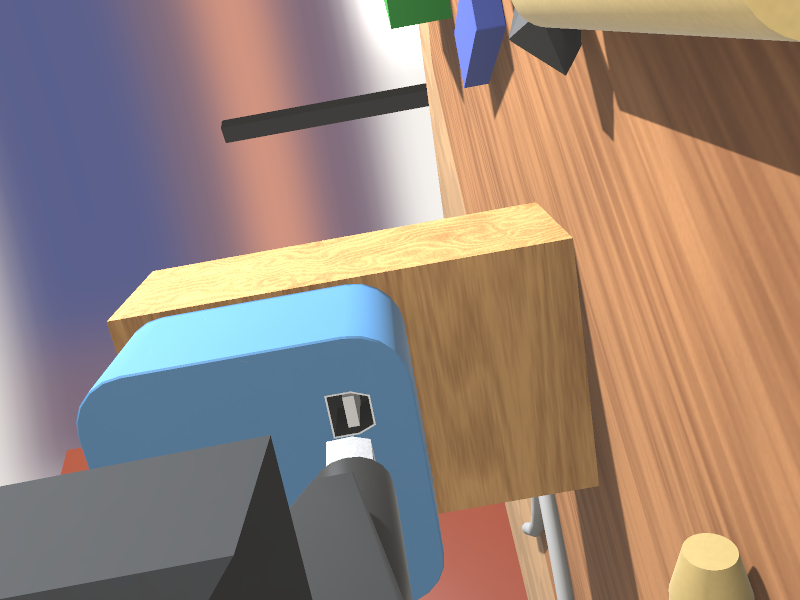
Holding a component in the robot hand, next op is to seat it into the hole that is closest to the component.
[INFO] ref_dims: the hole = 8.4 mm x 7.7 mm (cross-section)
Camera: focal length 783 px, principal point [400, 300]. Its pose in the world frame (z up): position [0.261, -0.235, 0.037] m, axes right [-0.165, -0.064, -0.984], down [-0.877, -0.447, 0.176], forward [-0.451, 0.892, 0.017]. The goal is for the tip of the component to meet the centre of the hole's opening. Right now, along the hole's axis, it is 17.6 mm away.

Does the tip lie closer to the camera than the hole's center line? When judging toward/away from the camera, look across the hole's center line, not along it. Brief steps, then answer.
Tip at [352, 457], hole at [350, 413]
Gap along the axis ≈ 17.6 mm
Pushed straight in, it lands at [354, 409]
Its miss has a component of 3.9 px closer to the camera
Scale that way ≈ 4.8 px/mm
Offset = 3.9 / 4.8 = 0.8 mm
Answer: Yes
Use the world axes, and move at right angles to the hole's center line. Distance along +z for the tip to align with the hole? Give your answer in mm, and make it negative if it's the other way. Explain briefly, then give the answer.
Move right ≈ -0.6 mm, along [-0.22, -0.03, -0.97]
Move farther from the camera ≈ 0.8 mm, along [-0.96, -0.14, 0.22]
z: -0.6 × -0.97 + 0.8 × 0.22 = 0.8 mm
Answer: 0.8
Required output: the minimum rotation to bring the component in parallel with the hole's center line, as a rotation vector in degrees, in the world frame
[-3, 0, 1]
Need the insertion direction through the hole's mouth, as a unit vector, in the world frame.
[-0.14, 0.99, 0.00]
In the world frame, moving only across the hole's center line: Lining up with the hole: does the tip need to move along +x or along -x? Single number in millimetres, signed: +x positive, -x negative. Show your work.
Move right ≈ -0.6 mm, along [-0.22, -0.03, -0.97]
Move farther from the camera ≈ 0.8 mm, along [-0.96, -0.14, 0.22]
x: -0.6 × -0.22 + 0.8 × -0.96 = -0.6 mm
Answer: -0.6
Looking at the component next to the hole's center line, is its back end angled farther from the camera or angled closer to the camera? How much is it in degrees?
1° farther
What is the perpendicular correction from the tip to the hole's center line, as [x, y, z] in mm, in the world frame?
[-0.7, -0.1, 0.7]
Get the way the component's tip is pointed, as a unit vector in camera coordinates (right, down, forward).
[-0.09, -0.33, 0.94]
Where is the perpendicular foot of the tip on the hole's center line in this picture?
[348, 461]
